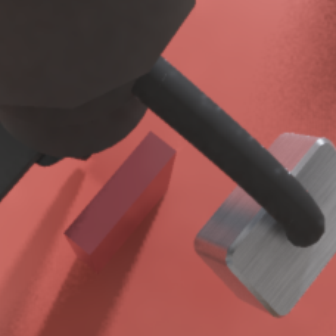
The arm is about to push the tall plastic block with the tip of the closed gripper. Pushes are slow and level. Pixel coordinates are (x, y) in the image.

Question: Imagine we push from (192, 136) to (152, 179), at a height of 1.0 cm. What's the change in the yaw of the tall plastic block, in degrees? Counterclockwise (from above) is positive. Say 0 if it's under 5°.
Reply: 0
